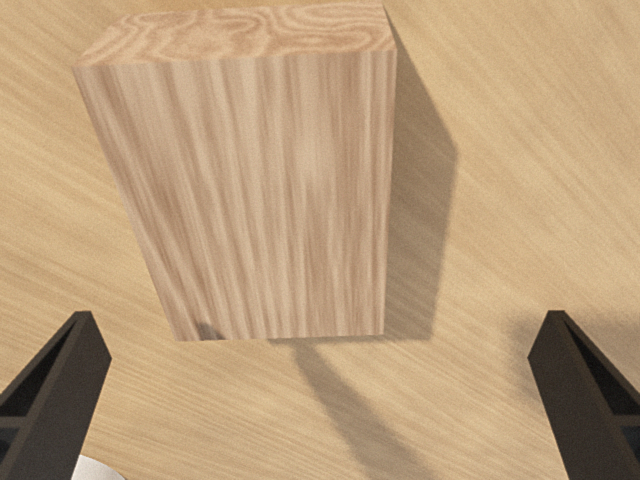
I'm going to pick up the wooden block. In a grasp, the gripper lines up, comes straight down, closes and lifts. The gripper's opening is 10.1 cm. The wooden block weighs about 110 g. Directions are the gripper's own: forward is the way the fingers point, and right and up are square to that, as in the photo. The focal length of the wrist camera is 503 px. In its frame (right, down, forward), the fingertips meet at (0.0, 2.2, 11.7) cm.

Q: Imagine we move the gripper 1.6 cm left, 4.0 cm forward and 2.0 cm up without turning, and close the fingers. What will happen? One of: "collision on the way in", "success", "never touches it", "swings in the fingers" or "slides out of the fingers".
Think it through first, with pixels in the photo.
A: Open fingertips: (68, 167) and (447, 166)
Their height above the table: 1.6 cm
Way in: clear.
The fingers overlap it by 1.7 cm from their tips.
Width at the pads: 6.4 cm
Once gripped, the pads press on it head-on.
Weight: about 110 g
Center of mass: (265, 191), 0.7 cm horizontally from the middle of where it's gripped
The pads can hold that.
Answer: success

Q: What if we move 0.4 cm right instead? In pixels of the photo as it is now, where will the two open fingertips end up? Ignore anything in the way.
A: (121, 335) and (555, 334)

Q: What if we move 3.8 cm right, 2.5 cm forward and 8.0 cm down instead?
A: (287, 417) and (557, 416)

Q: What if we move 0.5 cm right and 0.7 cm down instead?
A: (132, 353) and (550, 352)

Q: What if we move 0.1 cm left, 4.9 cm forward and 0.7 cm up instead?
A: (145, 191) and (485, 190)
